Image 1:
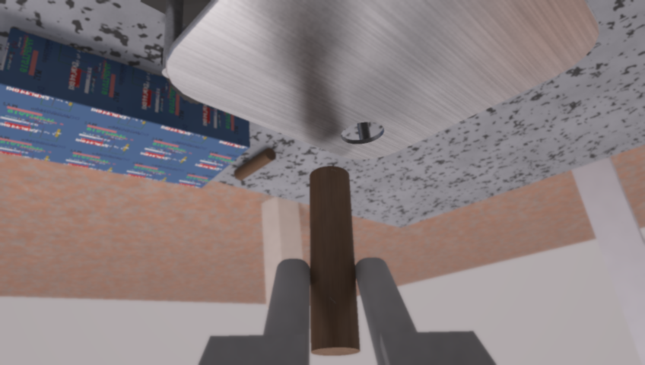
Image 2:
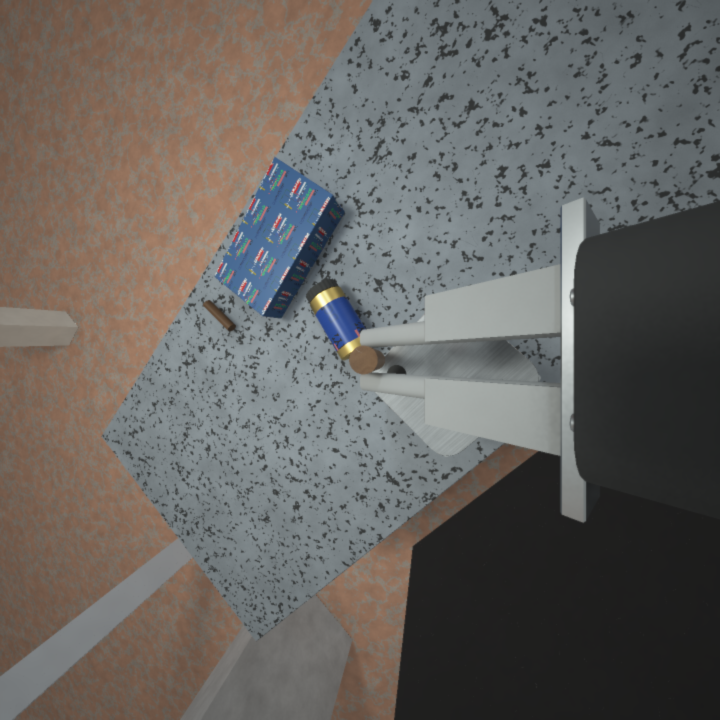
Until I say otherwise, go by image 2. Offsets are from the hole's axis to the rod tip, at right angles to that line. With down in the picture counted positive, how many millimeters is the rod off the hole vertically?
-12.5 mm
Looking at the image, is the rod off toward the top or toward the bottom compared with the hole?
It's off toward the top of the image.
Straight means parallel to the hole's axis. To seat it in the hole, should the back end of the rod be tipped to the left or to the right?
left
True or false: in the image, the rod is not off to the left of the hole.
False
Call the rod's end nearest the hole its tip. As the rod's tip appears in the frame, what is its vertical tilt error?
Tip tilted down
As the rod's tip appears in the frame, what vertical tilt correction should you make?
Tip tilted up
